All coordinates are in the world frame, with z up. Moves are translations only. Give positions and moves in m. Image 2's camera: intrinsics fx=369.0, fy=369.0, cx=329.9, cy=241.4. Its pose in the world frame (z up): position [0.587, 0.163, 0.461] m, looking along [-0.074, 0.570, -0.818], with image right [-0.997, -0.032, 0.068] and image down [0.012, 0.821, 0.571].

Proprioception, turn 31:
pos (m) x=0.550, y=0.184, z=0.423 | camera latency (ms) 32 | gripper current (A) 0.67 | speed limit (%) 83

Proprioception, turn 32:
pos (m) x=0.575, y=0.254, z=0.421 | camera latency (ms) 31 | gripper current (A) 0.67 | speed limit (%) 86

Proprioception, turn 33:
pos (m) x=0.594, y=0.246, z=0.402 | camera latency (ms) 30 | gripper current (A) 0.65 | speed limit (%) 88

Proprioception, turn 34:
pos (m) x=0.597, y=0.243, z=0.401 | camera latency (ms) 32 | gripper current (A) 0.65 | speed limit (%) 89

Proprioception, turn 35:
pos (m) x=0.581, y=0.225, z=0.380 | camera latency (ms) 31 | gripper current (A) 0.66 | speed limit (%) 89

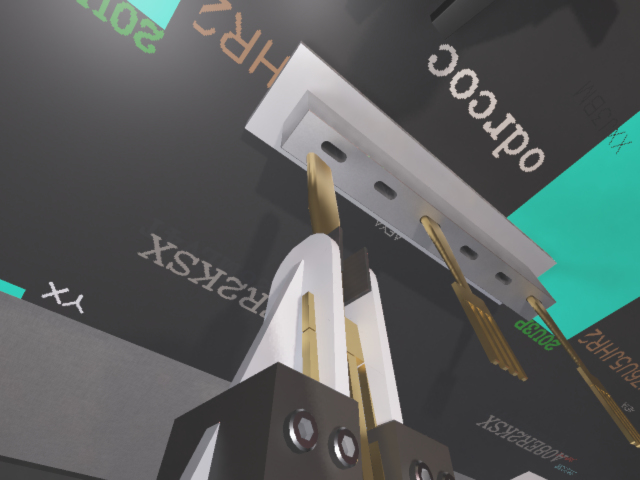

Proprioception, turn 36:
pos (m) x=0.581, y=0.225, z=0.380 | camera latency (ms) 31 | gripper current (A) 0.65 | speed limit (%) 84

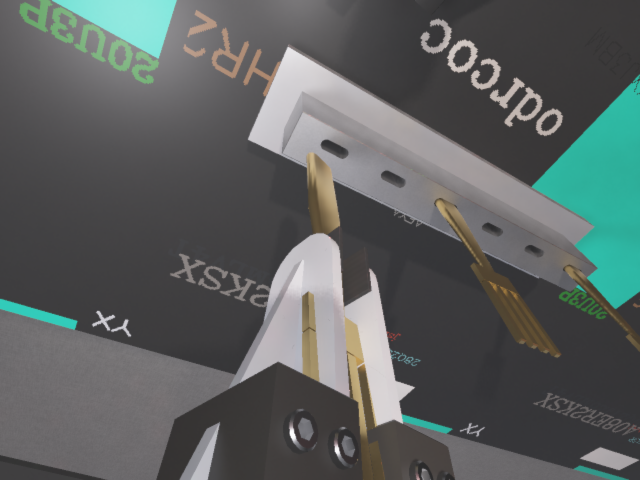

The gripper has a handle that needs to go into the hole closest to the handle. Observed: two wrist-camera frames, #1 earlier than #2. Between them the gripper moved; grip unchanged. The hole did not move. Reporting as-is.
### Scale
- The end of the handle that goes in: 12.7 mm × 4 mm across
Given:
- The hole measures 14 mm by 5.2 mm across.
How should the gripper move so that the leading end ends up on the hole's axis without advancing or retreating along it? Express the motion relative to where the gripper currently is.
x=-0.008, y=0.001, z=0.000
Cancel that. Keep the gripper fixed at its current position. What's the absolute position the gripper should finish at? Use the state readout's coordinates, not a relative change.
x=0.581, y=0.225, z=0.380
